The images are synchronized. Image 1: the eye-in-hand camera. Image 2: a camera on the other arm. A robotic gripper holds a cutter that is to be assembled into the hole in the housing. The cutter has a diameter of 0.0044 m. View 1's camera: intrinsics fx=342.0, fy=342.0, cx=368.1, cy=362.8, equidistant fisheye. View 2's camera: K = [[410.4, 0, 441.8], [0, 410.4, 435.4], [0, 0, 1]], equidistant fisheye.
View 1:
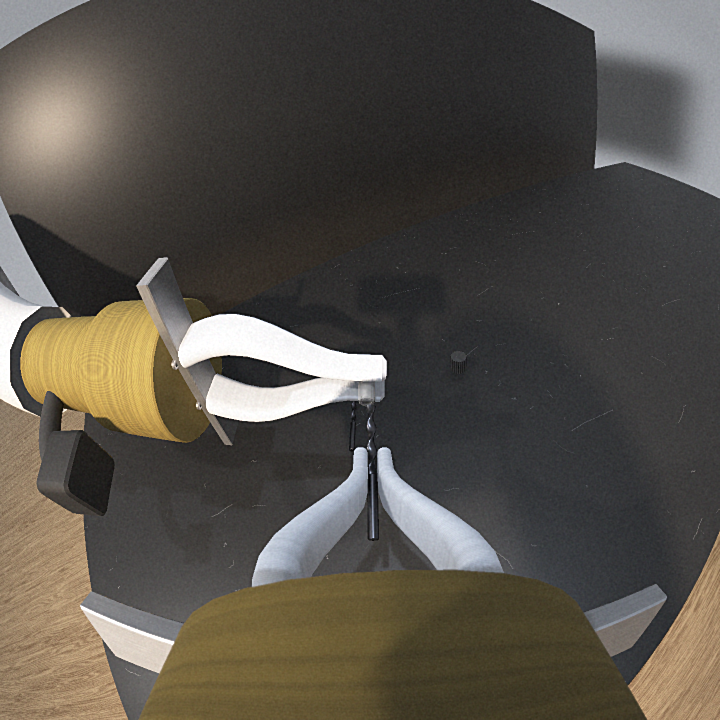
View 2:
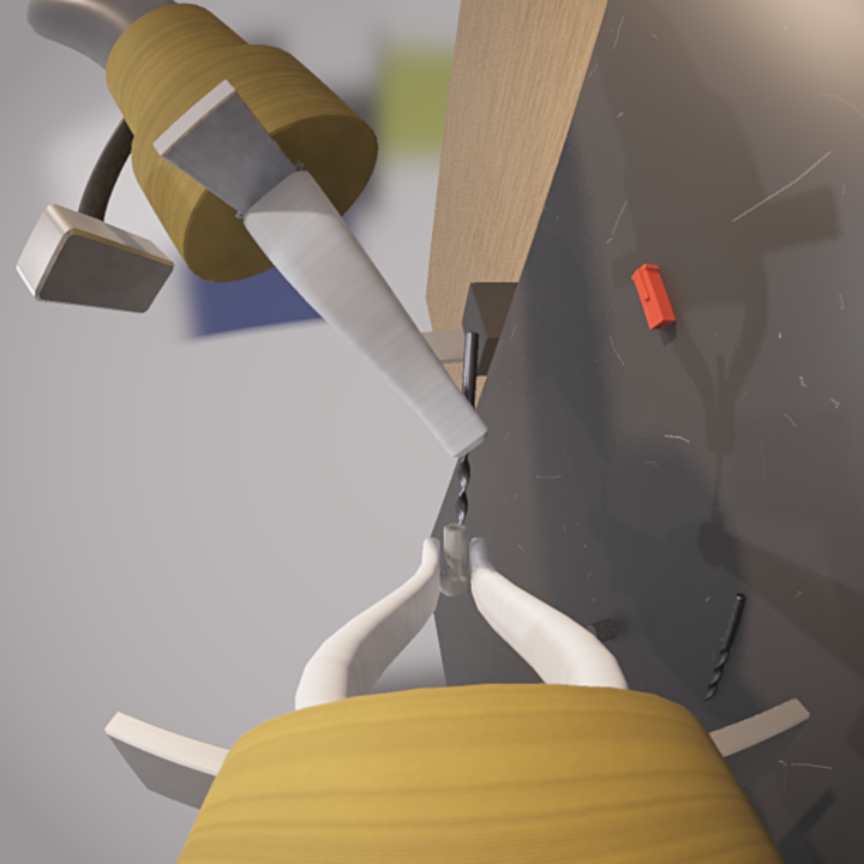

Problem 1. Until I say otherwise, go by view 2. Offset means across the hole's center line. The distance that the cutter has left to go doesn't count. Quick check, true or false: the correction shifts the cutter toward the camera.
True
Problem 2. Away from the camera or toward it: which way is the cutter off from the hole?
away
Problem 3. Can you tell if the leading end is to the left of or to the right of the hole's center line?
right
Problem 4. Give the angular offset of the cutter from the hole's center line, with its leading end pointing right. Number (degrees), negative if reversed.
-3.1
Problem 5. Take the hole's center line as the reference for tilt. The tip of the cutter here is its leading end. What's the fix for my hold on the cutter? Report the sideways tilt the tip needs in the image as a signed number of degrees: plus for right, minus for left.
3.1°
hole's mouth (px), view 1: x=366, y=402
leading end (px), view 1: x=371, y=405
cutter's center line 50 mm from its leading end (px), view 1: x=373, y=513
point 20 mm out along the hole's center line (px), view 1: x=366, y=440
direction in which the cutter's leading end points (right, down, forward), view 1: [-0.01, -0.79, 0.62]
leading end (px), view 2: x=460, y=522
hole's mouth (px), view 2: x=455, y=527
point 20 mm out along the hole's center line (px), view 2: x=456, y=467
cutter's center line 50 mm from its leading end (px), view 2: x=470, y=367
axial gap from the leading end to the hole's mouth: 1 mm
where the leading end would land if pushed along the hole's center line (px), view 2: x=460, y=525
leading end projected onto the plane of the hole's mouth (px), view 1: x=370, y=404
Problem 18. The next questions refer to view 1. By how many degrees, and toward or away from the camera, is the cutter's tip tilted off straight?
3.1 degrees, toward the camera.
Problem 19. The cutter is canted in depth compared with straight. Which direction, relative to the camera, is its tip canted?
Toward the camera
